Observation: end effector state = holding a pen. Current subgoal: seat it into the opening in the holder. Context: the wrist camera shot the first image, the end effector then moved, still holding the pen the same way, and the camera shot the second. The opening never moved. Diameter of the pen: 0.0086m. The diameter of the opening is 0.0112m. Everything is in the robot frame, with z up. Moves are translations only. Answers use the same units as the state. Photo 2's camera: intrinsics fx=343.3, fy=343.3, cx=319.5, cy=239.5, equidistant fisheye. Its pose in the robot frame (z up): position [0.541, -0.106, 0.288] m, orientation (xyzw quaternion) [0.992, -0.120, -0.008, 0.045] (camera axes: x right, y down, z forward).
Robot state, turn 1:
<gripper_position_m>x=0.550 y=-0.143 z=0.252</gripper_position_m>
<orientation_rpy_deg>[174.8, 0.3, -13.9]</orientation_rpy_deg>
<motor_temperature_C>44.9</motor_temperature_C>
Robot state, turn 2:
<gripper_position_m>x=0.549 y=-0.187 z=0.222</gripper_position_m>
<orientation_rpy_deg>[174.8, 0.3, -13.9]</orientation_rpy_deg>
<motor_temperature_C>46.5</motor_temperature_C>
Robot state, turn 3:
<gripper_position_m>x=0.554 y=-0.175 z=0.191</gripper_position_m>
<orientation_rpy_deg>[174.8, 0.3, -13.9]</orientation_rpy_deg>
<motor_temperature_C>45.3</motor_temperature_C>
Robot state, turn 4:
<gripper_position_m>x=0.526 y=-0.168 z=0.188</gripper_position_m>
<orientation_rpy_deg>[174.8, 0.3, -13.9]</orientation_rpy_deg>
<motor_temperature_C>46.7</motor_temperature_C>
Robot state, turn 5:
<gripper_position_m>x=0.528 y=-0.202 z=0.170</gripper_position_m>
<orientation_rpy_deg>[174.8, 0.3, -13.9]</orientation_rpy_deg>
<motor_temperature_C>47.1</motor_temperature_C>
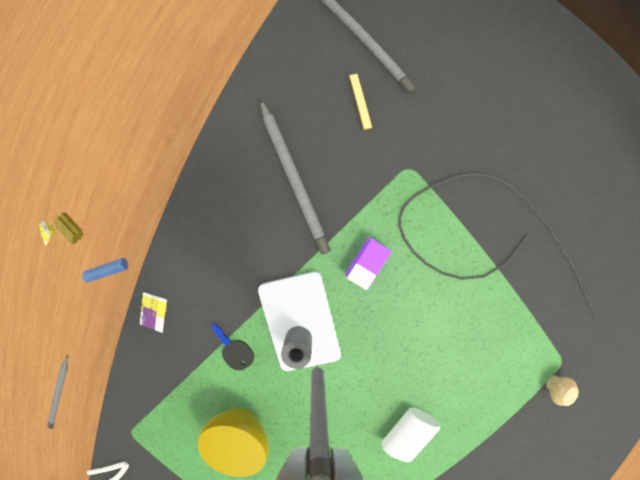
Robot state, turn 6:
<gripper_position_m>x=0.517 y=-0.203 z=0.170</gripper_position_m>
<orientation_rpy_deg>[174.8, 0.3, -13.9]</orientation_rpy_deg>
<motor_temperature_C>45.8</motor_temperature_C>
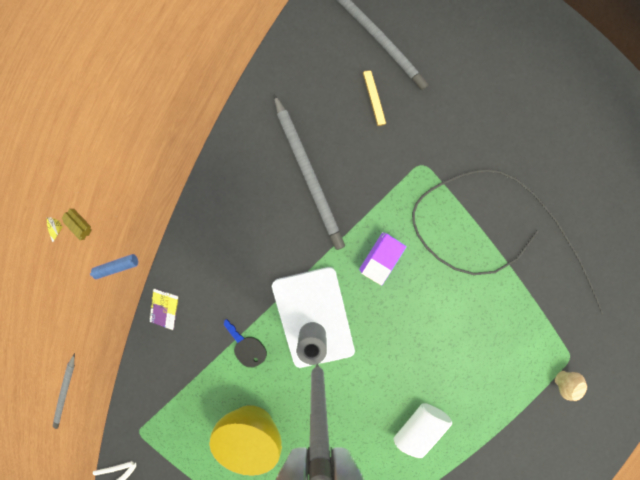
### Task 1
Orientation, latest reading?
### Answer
[174.8, 0.3, -13.9]
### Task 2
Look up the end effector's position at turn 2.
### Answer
x=0.549 y=-0.187 z=0.222
